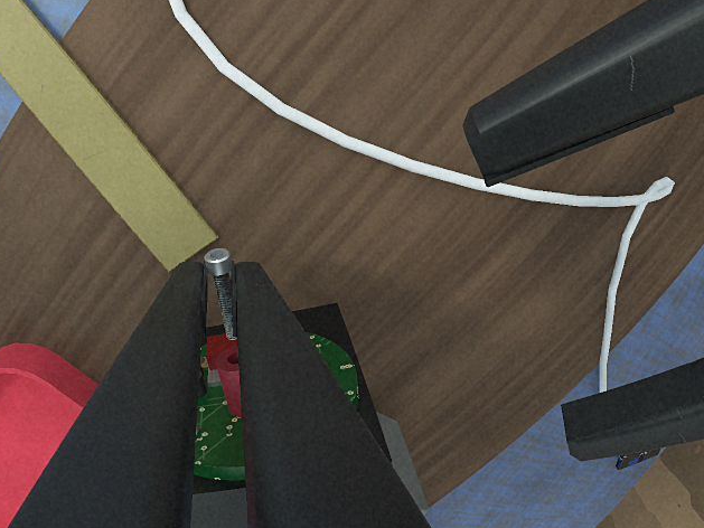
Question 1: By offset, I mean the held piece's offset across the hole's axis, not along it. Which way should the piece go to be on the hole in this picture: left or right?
left
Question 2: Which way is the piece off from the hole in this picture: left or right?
right
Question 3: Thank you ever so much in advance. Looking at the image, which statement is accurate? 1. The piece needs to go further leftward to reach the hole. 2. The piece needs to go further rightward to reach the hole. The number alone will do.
1
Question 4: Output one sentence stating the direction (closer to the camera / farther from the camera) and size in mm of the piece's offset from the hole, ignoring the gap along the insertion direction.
The piece is 4.0 mm farther from the camera.
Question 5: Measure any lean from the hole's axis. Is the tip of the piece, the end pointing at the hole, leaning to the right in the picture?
No
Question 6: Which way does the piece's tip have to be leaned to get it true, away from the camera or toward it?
Toward
